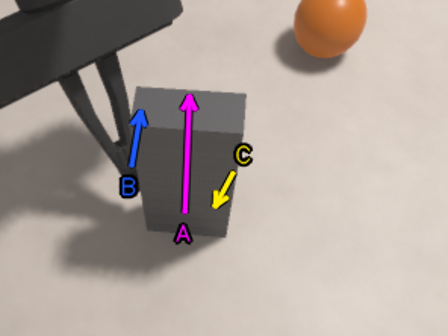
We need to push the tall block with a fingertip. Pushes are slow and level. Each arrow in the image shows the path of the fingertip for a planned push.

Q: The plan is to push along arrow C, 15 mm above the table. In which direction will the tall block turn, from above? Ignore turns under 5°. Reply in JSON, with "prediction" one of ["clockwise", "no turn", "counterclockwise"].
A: {"prediction": "clockwise"}
